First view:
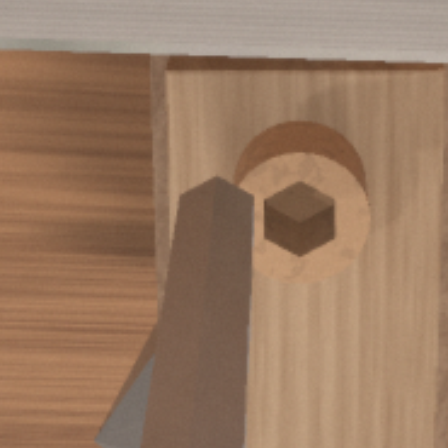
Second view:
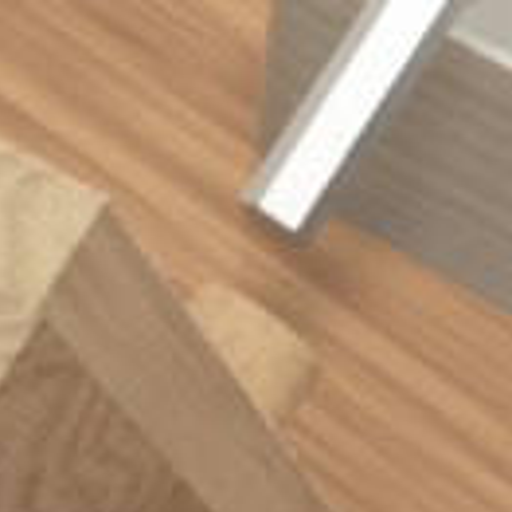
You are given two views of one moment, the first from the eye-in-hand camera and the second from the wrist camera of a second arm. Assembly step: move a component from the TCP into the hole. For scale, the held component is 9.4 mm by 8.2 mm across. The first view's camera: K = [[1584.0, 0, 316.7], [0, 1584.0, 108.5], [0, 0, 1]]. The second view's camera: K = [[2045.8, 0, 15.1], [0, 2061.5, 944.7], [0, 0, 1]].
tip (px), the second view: [270, 229]

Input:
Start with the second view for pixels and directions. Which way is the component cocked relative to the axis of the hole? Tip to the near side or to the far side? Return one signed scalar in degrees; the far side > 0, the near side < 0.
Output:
2

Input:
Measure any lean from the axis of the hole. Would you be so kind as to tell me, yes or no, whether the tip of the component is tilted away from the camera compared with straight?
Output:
Yes

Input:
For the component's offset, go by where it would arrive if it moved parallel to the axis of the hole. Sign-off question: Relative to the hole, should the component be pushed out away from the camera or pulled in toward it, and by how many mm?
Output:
In toward the camera, 9 mm
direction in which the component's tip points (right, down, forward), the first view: [-0.02, -0.34, 0.94]

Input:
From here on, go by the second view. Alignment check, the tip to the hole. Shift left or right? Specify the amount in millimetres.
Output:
right, 5 mm
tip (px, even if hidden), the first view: [217, 213]
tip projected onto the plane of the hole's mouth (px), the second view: [213, 316]
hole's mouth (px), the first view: [299, 219]
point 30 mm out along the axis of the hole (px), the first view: [300, 328]
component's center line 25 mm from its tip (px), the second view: [397, 34]
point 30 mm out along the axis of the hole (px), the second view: [418, 92]
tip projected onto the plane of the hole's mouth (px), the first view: [222, 177]
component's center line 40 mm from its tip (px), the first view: [199, 397]
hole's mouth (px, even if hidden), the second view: [261, 328]

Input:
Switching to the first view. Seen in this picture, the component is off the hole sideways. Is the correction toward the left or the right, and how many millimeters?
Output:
Toward the right, 9 mm
